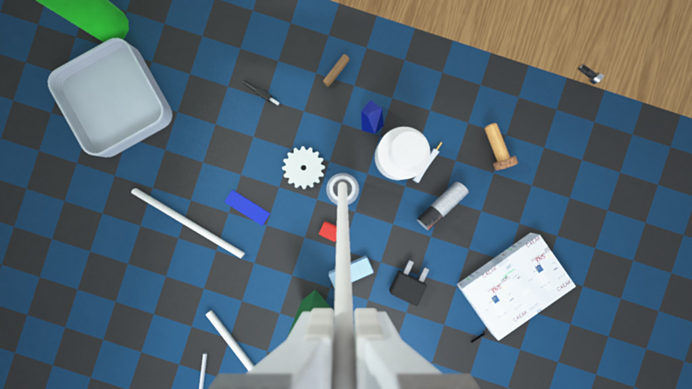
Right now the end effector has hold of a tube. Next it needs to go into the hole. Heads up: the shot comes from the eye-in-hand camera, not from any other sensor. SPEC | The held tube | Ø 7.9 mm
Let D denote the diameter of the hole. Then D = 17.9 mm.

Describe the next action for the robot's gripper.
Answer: Swing the tube's rear end 27 deg up in the image, pivoting on its leading end. Then guide it straight in.
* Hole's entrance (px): (342, 188)
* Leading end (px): (342, 185)
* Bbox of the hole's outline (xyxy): [332, 178, 352, 198]
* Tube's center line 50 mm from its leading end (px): (342, 215)
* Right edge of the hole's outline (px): (352, 188)
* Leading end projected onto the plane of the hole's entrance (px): (342, 186)
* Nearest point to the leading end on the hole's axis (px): (342, 188)
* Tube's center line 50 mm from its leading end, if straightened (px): (341, 183)
